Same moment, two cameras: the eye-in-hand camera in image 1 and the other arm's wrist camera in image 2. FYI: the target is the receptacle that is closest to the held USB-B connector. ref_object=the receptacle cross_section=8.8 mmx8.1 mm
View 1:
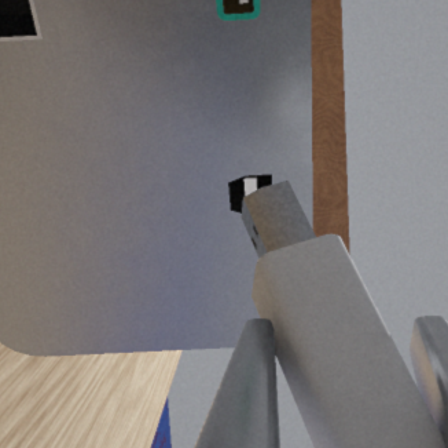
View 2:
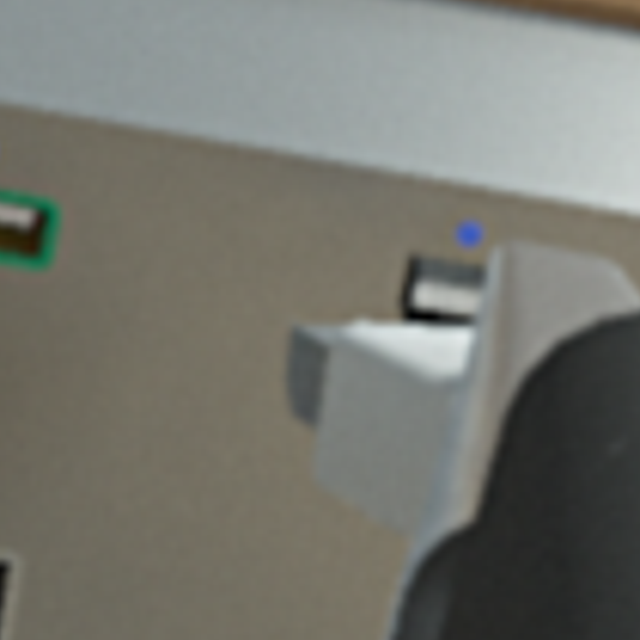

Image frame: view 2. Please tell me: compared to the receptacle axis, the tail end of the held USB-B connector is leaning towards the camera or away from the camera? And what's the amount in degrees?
Towards, 17°
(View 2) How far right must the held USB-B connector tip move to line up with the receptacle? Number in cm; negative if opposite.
+1.0
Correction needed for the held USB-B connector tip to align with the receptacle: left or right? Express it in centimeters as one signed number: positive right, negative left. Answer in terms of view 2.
+1.0
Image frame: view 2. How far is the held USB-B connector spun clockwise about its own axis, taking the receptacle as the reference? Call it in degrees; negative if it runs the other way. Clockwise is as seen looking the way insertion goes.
+2
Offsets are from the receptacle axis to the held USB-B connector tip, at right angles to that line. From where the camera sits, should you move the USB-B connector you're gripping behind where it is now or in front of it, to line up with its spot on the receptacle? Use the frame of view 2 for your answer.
Behind
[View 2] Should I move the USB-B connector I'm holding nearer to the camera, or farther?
I should move it farther.
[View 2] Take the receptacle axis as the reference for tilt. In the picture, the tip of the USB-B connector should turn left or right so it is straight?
right
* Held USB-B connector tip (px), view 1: (263, 200)
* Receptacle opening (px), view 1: (251, 195)
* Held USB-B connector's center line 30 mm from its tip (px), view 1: (344, 376)
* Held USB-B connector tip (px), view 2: (329, 371)
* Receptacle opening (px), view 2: (452, 305)
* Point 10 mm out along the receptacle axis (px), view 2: (452, 368)
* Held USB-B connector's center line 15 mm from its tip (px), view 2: (415, 419)
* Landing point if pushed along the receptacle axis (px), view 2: (334, 258)
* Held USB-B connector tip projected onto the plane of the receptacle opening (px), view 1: (261, 145)
